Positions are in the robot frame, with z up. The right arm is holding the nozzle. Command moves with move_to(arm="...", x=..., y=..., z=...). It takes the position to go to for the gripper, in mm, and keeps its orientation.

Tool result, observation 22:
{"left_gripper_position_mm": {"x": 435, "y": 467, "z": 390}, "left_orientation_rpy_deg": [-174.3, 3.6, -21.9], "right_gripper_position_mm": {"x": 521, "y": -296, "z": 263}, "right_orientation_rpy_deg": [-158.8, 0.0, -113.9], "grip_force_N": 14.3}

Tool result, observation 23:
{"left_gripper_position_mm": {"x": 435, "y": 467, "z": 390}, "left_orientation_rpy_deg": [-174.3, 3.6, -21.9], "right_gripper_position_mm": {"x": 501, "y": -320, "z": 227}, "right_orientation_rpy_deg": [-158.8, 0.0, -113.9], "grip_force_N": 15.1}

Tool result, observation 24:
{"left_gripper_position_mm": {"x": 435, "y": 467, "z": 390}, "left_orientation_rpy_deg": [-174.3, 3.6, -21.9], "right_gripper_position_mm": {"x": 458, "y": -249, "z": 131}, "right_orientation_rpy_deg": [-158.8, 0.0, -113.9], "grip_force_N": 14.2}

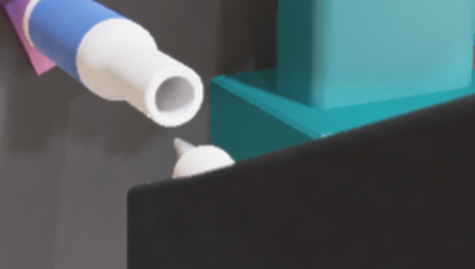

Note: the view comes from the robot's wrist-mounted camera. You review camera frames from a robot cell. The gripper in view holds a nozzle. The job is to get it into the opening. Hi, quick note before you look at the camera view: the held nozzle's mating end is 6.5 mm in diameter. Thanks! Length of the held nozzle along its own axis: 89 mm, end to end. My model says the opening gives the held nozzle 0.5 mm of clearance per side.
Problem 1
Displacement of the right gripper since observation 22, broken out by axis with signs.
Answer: {"x": -63, "y": 47, "z": -132}

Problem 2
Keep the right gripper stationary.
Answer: move_to(arm="right", x=458, y=-249, z=131)
